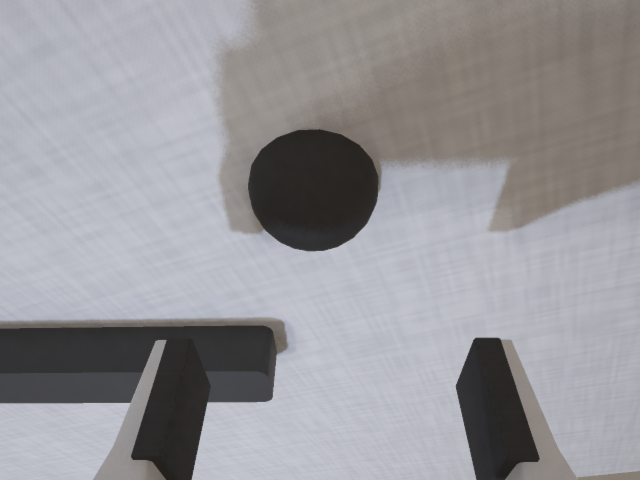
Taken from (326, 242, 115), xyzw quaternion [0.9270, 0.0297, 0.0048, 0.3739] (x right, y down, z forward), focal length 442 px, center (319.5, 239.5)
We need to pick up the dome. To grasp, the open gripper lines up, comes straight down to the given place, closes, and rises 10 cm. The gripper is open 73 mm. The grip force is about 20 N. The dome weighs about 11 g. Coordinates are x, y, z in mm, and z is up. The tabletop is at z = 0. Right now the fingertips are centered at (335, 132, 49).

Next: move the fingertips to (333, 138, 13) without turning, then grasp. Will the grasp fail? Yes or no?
Yes

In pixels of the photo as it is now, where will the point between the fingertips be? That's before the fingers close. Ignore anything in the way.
(326, 254)

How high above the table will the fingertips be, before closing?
13 mm
